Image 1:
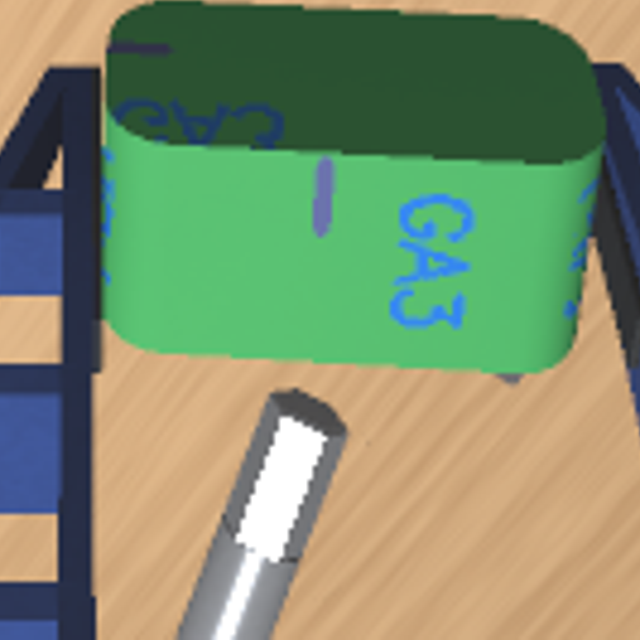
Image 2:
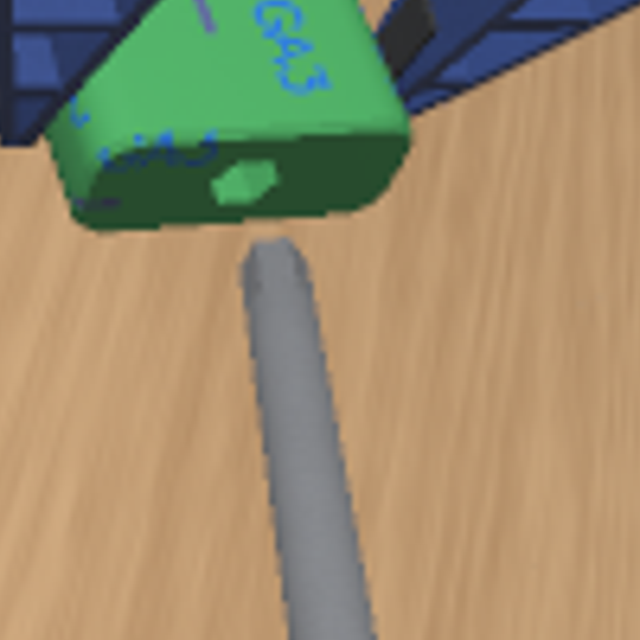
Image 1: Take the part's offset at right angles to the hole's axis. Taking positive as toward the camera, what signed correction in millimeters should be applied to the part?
-1.4 mm
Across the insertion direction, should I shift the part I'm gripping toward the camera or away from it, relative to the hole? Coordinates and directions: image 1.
I should shift it away from the camera.
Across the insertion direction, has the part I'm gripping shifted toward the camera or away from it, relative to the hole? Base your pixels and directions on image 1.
It has shifted toward the camera.
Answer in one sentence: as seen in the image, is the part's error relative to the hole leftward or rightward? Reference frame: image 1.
Its error is leftward.
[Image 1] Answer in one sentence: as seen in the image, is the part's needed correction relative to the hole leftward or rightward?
Its needed correction is rightward.
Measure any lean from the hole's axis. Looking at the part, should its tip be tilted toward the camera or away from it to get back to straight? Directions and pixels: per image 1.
toward
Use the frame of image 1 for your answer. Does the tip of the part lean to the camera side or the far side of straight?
It leans to the far side, by 27°.
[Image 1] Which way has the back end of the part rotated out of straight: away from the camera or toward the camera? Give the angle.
Toward the camera, 27°
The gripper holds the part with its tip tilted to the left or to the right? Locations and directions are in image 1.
The tip is tilted to the right.
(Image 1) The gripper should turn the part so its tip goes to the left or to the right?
So the tip goes to the left.
